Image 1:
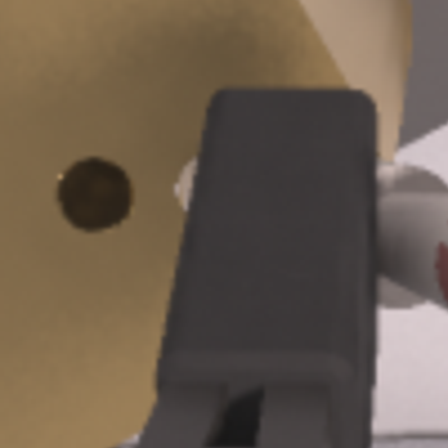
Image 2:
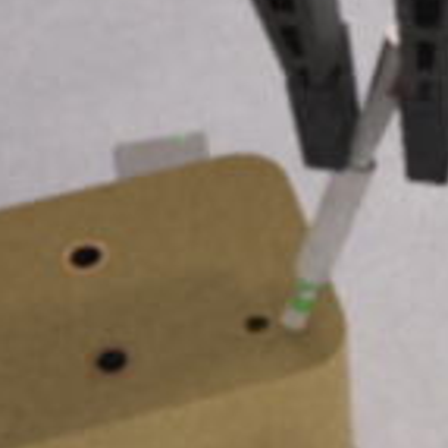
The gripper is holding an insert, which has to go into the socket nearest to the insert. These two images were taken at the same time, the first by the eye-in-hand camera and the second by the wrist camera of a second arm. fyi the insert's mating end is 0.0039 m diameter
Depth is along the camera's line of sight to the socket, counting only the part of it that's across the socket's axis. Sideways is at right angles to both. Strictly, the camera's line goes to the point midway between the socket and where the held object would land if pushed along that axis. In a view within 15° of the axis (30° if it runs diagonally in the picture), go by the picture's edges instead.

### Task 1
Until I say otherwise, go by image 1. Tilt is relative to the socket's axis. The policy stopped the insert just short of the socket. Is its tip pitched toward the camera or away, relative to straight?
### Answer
Its tip is pitched away from the camera.
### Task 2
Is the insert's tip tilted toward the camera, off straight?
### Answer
No.
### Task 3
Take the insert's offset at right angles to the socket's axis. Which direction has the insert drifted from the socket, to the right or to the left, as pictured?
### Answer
It has drifted to the right.
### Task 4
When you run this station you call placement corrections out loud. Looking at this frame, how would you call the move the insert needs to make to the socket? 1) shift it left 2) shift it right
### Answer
1
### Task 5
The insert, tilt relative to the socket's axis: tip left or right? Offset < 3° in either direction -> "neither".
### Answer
left
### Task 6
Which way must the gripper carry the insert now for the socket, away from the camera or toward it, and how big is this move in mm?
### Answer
Away from the camera, 3.6 mm.
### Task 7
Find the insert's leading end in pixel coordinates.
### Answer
(209, 188)
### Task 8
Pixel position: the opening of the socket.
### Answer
(95, 195)
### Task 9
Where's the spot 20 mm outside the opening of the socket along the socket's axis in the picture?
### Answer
(43, 286)
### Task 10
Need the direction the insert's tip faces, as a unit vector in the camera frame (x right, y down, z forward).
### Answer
[-0.34, -0.07, 0.94]
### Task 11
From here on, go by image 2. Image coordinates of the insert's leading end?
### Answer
(292, 322)
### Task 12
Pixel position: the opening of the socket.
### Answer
(256, 323)
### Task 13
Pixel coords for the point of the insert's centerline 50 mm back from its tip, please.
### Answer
(379, 106)
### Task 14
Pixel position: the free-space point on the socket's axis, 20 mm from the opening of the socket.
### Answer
(245, 248)
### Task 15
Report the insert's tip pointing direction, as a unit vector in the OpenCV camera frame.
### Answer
[-0.31, 0.66, 0.68]
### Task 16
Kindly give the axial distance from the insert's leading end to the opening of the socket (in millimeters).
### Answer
0.8 mm
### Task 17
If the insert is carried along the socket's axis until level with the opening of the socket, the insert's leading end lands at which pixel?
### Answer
(292, 325)
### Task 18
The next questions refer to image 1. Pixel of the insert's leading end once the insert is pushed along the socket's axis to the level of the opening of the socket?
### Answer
(211, 185)
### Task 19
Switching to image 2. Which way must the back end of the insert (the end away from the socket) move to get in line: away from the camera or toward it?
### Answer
Toward it
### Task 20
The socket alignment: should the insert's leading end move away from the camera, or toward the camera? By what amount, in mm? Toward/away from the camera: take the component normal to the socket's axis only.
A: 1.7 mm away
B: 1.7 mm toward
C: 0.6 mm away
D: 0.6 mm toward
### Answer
A
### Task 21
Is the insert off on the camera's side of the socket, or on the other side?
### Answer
the camera's side
